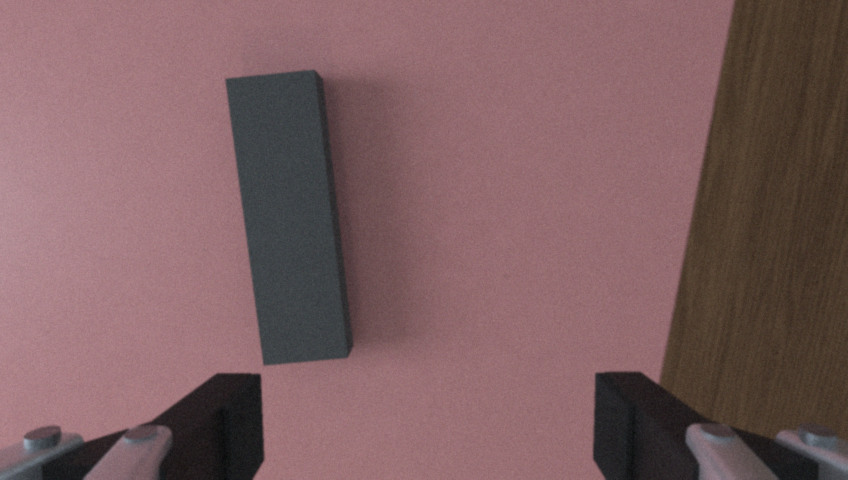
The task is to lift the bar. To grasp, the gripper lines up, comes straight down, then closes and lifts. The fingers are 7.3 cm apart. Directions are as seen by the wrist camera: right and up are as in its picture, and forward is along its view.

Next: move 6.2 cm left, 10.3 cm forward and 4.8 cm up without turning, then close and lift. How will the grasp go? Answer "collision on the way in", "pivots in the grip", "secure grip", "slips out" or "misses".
secure grip

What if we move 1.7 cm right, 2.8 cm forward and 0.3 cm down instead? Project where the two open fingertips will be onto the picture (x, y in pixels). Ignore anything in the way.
(355, 389) and (618, 388)
